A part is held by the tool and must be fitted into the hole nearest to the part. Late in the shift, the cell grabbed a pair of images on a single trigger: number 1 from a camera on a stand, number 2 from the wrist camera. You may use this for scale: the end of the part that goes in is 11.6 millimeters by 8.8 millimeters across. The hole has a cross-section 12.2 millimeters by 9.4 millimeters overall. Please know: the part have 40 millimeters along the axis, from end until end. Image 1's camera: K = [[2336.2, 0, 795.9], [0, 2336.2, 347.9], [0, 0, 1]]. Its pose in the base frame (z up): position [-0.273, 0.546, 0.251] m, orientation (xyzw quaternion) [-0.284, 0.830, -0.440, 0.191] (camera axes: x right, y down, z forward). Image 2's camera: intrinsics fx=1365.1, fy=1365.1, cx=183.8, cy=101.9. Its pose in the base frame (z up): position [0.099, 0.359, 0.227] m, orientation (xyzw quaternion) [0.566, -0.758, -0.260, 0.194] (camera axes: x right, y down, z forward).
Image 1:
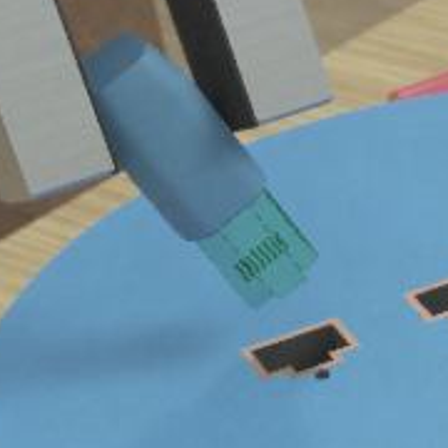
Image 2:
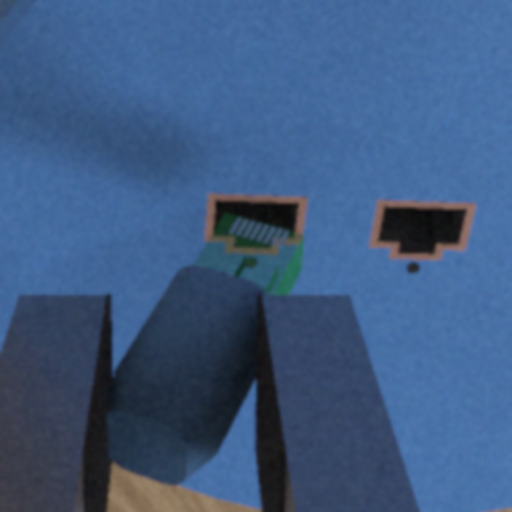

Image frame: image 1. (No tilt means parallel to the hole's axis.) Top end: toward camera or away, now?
toward
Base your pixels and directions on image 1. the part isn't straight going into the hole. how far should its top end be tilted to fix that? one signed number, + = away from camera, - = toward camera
+4°
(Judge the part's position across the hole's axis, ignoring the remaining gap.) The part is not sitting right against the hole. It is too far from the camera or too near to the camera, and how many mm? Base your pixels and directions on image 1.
Too far from the camera, by 4.6 mm.
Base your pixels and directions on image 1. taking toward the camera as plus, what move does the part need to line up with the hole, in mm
+4.6 mm
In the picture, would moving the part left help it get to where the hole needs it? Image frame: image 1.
No
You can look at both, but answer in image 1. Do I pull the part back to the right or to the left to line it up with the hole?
right
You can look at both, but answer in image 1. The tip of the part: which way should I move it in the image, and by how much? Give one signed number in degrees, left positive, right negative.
23°
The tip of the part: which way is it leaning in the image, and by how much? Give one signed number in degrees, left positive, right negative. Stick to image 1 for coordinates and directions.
-23°
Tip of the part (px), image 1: (279, 276)
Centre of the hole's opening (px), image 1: (300, 348)
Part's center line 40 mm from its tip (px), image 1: (107, 65)
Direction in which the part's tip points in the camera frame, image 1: [0.41, 0.66, 0.63]
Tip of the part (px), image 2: (263, 240)
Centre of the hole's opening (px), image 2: (255, 219)
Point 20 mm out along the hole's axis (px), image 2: (261, 320)
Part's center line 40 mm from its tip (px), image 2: (146, 447)
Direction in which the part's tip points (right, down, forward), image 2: [0.39, -0.53, 0.76]
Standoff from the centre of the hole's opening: 9.4 mm
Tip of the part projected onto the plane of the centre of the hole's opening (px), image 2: (260, 195)
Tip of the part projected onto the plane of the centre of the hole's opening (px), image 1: (291, 333)
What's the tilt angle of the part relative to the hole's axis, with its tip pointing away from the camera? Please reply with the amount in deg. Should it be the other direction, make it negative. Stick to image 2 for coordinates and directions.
5
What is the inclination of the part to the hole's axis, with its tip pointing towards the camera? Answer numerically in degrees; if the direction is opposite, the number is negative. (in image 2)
-5
